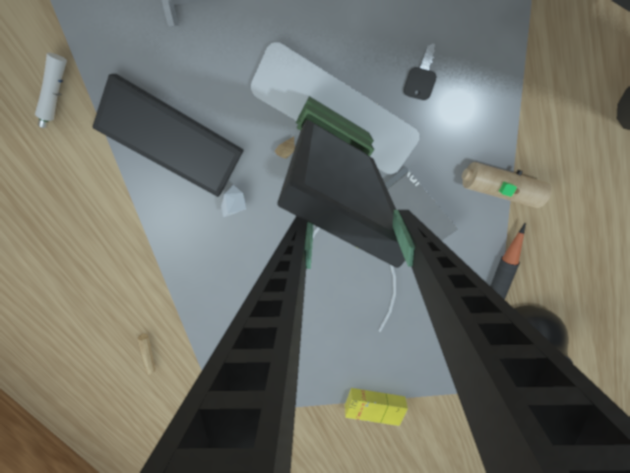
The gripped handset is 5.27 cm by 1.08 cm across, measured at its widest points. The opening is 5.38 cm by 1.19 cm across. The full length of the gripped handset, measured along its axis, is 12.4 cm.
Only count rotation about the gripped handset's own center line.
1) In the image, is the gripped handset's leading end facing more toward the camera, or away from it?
Away
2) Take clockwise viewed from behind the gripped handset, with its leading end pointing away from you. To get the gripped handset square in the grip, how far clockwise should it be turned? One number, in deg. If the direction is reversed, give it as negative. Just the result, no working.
-32
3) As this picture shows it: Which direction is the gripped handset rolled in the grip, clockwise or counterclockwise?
Clockwise
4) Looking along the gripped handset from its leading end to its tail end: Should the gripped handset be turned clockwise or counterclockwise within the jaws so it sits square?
Clockwise
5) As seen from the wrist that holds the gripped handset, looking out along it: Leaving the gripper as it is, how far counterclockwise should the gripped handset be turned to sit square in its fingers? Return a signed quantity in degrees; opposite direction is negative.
32
